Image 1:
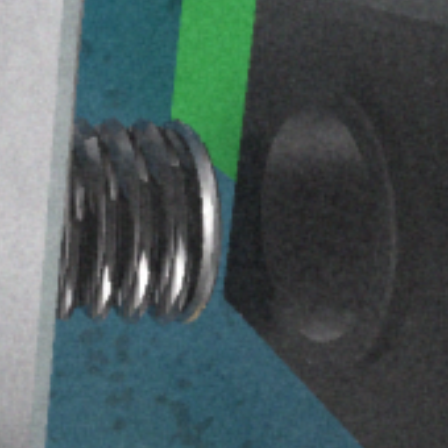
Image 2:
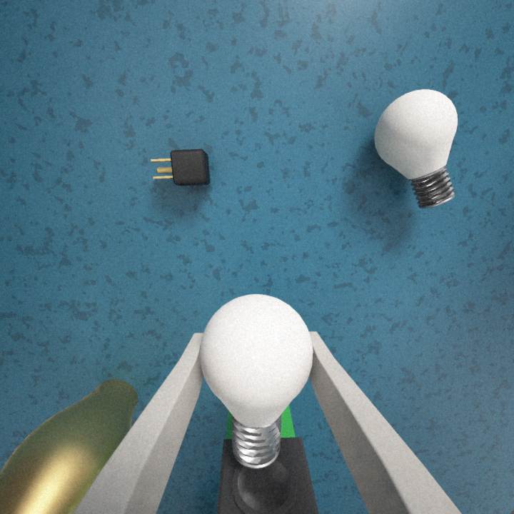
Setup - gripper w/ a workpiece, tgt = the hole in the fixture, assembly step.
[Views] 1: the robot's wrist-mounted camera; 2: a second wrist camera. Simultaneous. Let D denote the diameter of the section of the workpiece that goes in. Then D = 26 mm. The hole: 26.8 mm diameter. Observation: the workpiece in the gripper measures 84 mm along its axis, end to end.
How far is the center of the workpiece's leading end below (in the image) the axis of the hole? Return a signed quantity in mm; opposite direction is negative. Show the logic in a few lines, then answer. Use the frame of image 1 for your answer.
Leading end at (184, 221), hole at (311, 222)
Gap along the axis ≈ 11.0 mm
Pushed straight in, it lands at (271, 223)
Its miss has a component of 2.5 px toward the bottom of the picture
Scale that way ≈ 8.36 px/mm
Offset = 2.5 / 8.36 = 0.3 mm
So: 0.3

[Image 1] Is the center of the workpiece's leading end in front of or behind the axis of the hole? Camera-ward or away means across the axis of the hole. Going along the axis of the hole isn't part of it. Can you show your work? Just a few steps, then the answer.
Image 1: leading end at (184, 221), hole at (311, 222)
Image 2: leading end at (256, 446), hole at (264, 481)
Let g be the gap along the axis, d the offset away from image 1's camera, and s the offset downward in image 1
s ≈ 0.3 mm
In image 1 it looks 14.4 mm out along the axis: 0.9 g + 0.44 d = 14.4
In image 2 it looks 14.1 mm out along the axis: 0.6 g + 0.74 d - 0.32 s = 14.1
Solving: g = 11.0 mm, d = 10.3 mm
So: Behind
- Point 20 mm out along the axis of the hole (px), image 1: (139, 217)
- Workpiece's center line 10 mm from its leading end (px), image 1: (105, 218)
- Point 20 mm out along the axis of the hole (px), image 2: (264, 449)
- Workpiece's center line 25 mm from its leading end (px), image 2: (256, 407)
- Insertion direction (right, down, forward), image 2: [0.00, 0.97, 0.24]
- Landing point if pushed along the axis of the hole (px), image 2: (256, 463)

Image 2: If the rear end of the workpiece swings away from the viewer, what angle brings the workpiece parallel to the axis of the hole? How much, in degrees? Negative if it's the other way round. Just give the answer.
0
